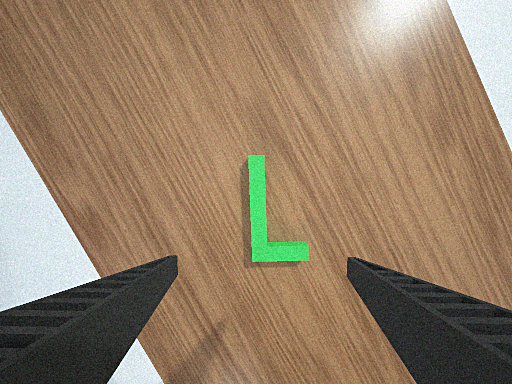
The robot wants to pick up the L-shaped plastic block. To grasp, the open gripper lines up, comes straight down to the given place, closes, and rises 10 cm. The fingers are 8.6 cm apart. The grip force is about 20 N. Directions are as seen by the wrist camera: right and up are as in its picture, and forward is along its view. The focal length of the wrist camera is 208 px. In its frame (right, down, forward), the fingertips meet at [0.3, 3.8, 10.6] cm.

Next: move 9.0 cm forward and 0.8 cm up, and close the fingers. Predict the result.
The fingers miss it, and close on air.

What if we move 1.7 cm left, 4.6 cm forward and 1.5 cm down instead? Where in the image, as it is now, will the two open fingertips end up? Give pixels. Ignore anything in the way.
[177, 263] and [295, 264]

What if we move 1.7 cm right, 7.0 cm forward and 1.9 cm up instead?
[228, 214] and [330, 214]
